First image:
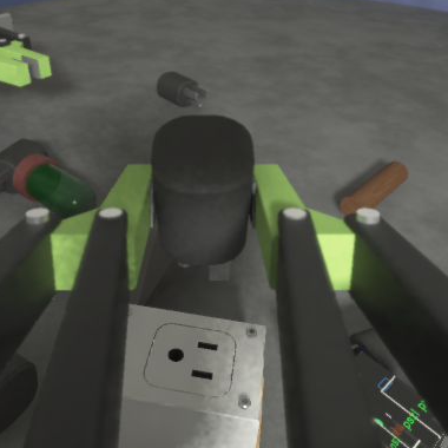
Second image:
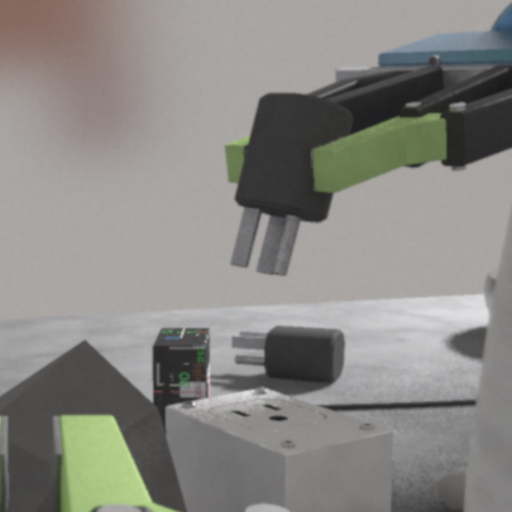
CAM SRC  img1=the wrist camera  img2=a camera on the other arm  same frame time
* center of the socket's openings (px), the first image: (191, 357)
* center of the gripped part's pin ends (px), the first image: (202, 261)
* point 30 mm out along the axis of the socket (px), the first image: (194, 297)
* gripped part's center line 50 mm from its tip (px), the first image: (202, 156)
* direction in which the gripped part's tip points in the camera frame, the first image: [0.00, 0.71, 0.71]
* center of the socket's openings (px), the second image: (266, 414)
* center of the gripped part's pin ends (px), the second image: (264, 272)
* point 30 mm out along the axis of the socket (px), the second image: (267, 323)
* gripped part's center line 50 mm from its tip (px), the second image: (304, 114)
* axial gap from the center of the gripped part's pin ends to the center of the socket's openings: 46 mm
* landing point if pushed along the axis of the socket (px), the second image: (262, 412)
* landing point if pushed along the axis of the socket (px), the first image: (196, 358)

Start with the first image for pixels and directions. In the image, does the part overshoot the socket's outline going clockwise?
No.

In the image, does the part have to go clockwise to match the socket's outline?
Yes.

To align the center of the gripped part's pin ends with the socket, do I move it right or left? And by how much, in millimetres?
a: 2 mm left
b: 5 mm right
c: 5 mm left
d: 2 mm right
a

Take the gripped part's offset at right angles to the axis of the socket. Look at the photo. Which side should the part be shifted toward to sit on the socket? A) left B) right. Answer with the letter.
A

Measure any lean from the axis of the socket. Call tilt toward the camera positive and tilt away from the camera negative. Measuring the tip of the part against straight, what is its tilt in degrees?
-17°

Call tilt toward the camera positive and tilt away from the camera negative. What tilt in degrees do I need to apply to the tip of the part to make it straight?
+17°

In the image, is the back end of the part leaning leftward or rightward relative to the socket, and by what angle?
Leftward, 2°

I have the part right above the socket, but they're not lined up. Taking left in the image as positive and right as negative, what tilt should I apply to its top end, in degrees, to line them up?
-2°
